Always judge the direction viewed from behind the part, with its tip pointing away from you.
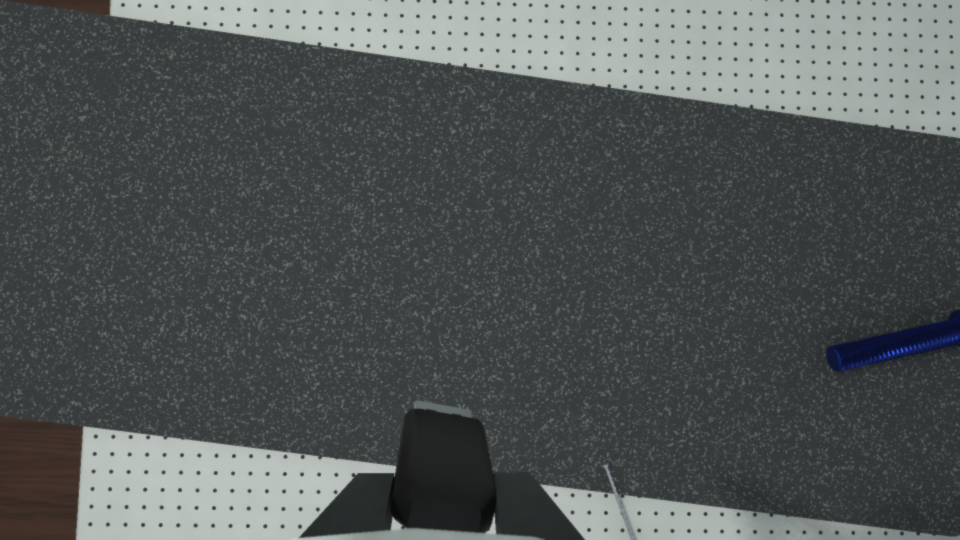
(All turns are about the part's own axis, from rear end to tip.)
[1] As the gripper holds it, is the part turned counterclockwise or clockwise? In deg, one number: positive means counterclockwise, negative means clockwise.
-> -11

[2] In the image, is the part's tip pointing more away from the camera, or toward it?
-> away
